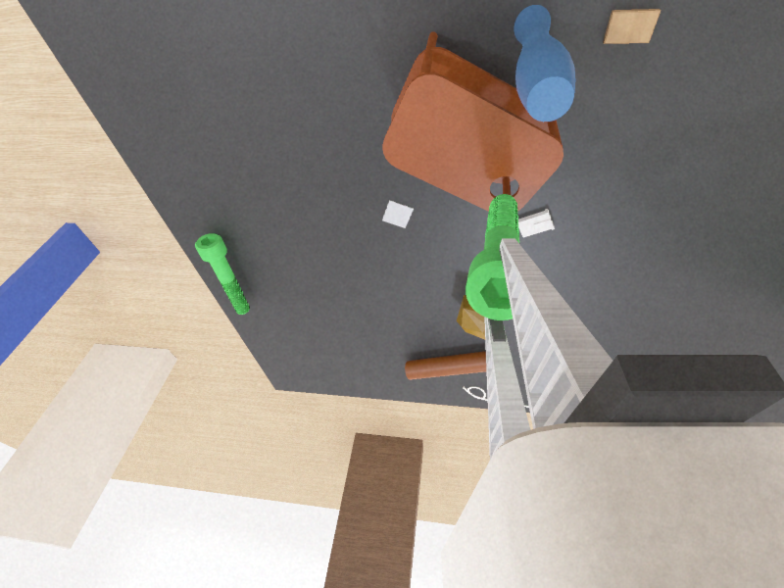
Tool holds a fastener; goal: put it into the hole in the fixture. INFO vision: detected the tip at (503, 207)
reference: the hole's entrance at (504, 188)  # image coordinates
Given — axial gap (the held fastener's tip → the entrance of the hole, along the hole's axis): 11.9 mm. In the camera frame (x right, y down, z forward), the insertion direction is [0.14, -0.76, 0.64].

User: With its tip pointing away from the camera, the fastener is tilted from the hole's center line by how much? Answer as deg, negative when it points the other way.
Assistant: 21
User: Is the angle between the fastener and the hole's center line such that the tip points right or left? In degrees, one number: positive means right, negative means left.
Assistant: 1
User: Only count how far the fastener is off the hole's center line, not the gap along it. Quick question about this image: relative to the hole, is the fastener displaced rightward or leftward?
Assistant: It's displaced leftward.
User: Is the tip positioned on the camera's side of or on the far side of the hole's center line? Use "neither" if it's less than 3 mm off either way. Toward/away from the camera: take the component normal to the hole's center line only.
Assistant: Far side
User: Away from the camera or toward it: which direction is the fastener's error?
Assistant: Away from the camera.
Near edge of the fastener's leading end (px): (502, 194)
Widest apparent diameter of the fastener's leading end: 26 px
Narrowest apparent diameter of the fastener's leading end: 24 px
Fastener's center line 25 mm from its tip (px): (502, 221)
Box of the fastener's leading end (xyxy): [490, 194, 516, 218]
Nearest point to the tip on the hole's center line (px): (505, 201)
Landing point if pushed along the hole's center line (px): (502, 194)
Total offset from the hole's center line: 4 mm
